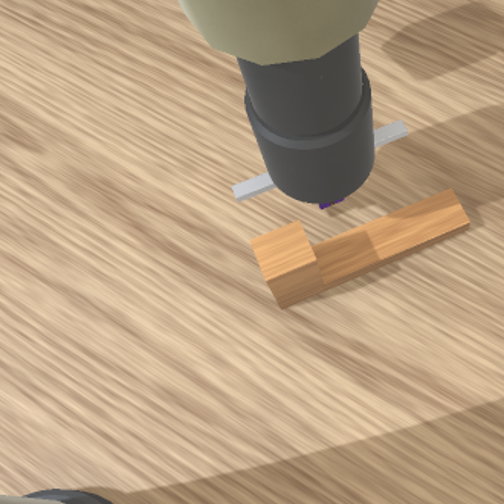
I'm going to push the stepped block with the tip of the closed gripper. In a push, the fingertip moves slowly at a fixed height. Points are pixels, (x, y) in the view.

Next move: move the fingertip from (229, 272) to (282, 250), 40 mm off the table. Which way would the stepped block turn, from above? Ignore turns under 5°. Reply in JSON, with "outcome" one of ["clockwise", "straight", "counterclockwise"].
{"outcome": "straight"}
